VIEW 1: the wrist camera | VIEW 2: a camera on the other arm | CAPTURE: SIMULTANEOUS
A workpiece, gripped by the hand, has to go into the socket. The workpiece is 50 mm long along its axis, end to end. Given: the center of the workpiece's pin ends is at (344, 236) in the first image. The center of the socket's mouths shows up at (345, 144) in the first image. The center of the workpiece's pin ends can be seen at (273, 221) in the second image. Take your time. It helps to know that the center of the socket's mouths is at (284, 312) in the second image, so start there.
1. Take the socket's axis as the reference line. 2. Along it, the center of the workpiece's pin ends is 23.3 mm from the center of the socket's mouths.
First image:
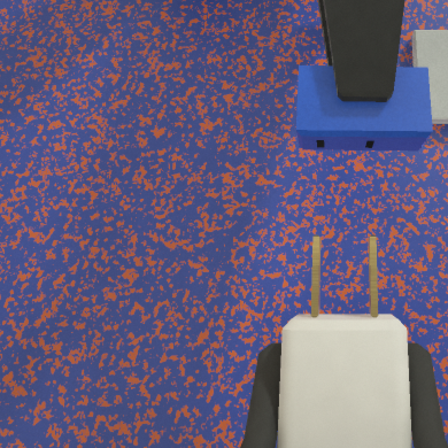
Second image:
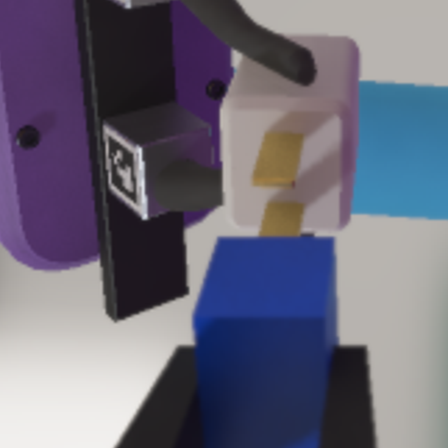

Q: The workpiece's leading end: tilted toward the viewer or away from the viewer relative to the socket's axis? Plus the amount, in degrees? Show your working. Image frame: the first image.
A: If it were straight, the workpiece would be seen about 85° from end-on
It's seen about 85° from end-on
Its rear end leans 85 - 85 = 0°
Final answer: 0 deg

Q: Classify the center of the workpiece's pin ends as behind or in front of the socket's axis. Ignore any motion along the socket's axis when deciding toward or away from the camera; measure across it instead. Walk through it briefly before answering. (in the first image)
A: The first image: leading end at (344, 236), socket at (345, 144)
The second image: leading end at (273, 221), socket at (284, 312)
Let g be the gap along the axis, d the offset away from the first image's camera, and s the offset to the right in the first image
s ≈ -0.1 mm
In the first image it looks 21.1 mm out along the axis: 0.96 g + 0.28 d = 21.1
In the second image it looks -4.1 mm across the axis (right is positive): 0.99 d + 0.17 s = -4.1
Solving: g = 23.2 mm, d = -4.1 mm
Final answer: in front

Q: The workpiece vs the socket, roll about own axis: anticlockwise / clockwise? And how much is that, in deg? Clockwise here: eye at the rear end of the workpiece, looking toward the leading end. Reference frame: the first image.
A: anticlockwise, 2 deg
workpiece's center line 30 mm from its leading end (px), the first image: (344, 386)
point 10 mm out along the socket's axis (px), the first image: (345, 182)
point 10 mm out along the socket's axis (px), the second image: (292, 271)
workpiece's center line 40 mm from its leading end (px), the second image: (299, 114)
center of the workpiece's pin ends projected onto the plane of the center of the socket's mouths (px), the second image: (252, 310)
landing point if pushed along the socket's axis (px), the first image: (344, 139)

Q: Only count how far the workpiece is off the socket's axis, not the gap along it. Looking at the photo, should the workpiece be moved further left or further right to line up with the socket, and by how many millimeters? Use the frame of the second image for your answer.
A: Further right, 4.1 mm

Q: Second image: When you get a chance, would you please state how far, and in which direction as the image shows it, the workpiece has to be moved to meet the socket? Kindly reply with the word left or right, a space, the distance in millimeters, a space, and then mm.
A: right 4.1 mm
